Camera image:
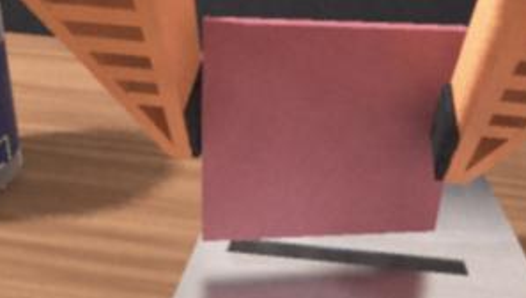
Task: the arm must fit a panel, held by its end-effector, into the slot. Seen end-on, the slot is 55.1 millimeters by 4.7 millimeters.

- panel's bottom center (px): (321, 232)
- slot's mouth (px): (345, 255)
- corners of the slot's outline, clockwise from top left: (230, 237), (462, 260), (467, 274), (226, 250)
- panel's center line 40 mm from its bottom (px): (338, 66)
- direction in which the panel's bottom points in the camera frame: [-0.08, 0.94, 0.35]
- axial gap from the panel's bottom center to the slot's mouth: 6.1 mm
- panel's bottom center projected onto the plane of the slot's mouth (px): (319, 254)
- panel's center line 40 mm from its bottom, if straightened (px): (336, 66)

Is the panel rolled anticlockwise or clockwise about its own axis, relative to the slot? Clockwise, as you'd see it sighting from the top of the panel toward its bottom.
anticlockwise

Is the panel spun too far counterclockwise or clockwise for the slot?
Counterclockwise

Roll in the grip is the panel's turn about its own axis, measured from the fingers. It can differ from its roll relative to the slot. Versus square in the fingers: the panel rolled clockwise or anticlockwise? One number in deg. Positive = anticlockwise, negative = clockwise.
13

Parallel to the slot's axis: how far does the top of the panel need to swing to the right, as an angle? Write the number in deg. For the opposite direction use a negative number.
-1

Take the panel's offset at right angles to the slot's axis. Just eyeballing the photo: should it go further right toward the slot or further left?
It should go further right.

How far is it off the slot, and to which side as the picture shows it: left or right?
6.0 mm to the left
